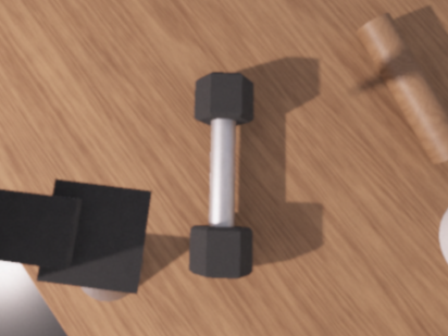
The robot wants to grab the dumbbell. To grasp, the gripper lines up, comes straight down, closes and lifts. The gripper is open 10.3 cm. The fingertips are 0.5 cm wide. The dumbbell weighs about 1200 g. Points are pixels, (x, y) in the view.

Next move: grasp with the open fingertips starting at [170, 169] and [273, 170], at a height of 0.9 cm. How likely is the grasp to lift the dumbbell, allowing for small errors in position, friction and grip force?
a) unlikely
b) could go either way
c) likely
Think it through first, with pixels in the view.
Way in: clear.
The fingers overlap it by 2.8 cm from their tips.
Width at the pads: 2.3 cm
Once gripped, the pads press on it head-on.
Weight: about 1200 g
Center of mass: [222, 172], 0.4 cm horizontally from the middle of where it's gripped
The pads can hold that.
Answer: c
